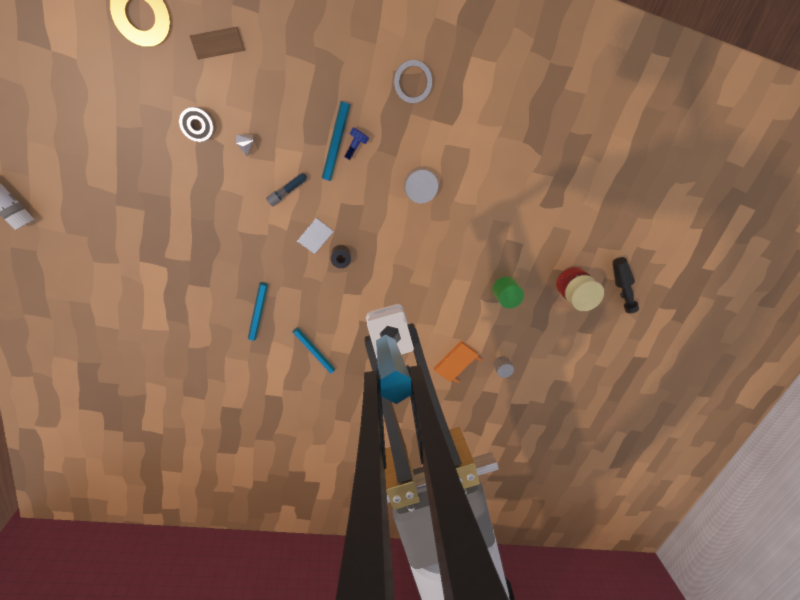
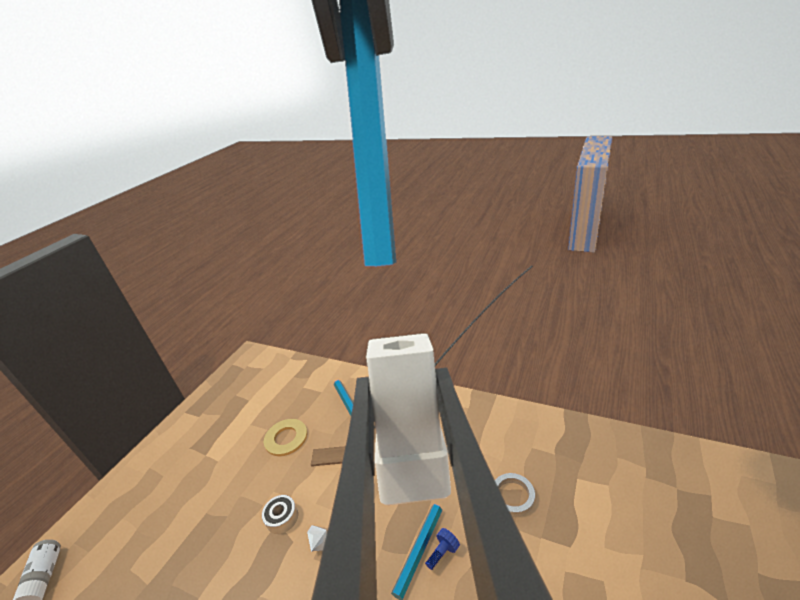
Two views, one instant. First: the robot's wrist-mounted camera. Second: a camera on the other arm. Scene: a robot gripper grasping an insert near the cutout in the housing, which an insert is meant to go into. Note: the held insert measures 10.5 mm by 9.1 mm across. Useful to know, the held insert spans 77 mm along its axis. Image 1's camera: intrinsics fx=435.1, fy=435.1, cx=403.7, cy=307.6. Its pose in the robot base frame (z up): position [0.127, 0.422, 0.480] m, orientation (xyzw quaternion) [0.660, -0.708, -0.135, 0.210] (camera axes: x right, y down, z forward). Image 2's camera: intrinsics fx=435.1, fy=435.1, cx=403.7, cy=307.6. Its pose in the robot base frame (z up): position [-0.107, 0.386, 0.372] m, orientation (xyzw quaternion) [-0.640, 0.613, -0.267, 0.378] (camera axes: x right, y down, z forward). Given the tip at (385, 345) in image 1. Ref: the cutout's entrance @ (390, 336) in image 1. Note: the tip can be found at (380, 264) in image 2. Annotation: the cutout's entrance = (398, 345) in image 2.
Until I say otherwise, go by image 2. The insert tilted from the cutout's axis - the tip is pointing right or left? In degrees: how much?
1° left
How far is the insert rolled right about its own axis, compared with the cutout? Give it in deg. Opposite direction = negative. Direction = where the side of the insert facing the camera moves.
-15
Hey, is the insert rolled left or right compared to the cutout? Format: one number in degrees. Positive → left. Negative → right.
15
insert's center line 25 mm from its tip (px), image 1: (388, 355)
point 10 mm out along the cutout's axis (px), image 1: (390, 338)
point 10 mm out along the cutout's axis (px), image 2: (395, 315)
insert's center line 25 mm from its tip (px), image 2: (373, 183)
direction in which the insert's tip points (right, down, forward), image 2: [0.08, 0.98, 0.20]
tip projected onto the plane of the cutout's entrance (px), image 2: (390, 346)
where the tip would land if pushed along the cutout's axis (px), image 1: (385, 337)
